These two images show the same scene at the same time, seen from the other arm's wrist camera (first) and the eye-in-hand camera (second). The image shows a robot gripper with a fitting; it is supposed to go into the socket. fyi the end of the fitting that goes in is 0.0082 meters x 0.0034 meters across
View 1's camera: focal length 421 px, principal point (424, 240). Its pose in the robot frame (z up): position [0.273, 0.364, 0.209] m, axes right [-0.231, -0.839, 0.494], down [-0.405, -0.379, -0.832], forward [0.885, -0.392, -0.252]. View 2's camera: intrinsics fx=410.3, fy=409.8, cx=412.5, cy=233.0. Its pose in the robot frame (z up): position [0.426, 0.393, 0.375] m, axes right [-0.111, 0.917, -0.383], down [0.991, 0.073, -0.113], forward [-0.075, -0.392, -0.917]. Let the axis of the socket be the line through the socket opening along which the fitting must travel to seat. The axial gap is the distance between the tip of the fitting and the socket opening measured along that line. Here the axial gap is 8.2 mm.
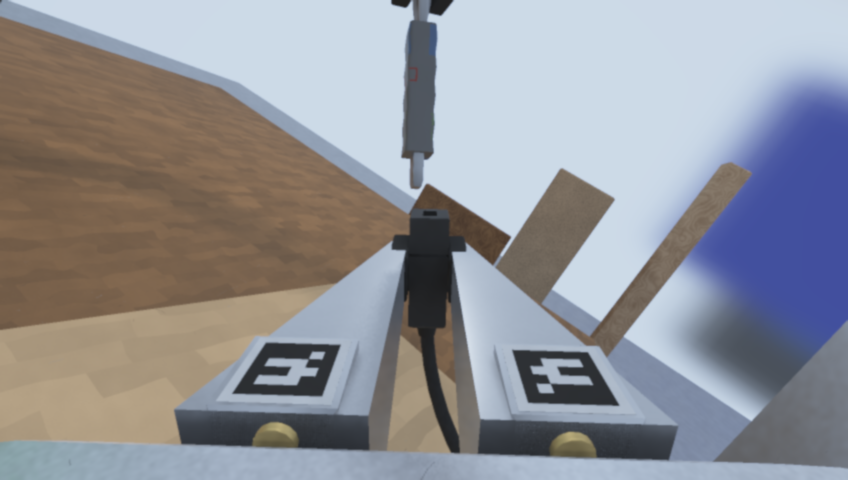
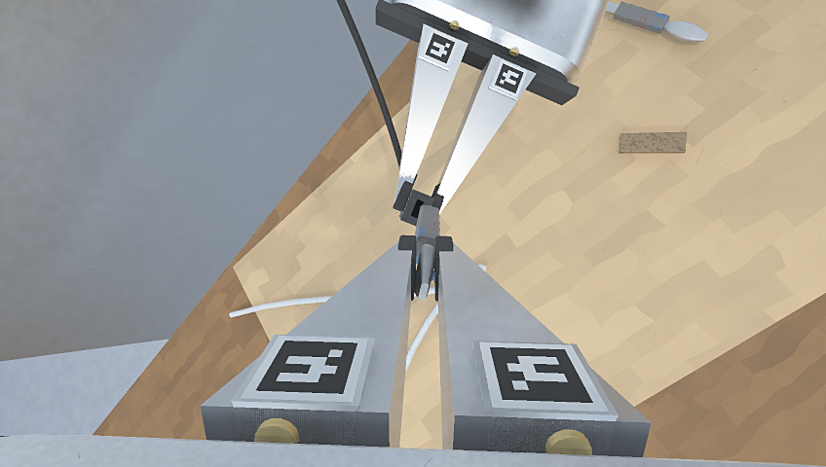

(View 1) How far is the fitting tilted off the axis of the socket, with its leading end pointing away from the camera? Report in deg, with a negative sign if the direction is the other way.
-15
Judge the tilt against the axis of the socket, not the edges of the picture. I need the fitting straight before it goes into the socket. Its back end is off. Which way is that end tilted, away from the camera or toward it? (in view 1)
Away from the camera.
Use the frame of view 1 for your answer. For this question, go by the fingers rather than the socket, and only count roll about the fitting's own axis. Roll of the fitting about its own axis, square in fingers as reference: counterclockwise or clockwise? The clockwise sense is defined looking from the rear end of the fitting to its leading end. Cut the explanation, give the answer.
clockwise
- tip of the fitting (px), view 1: (415, 187)
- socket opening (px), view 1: (429, 213)
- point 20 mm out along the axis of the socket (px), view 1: (431, 150)
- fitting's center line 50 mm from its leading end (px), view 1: (421, 33)
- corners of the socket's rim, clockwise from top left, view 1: (423, 210), (436, 211), (436, 216), (422, 215)
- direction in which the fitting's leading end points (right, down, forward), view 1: [-0.03, 1.00, -0.01]
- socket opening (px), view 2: (417, 209)
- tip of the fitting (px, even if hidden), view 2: (428, 212)
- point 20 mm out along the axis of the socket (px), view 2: (420, 211)
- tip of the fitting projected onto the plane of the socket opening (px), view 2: (426, 211)
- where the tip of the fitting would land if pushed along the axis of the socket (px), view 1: (415, 213)
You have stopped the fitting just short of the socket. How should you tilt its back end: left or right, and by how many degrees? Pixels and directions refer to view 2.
Right, 6°
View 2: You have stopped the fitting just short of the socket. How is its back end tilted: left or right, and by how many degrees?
Left, 6°
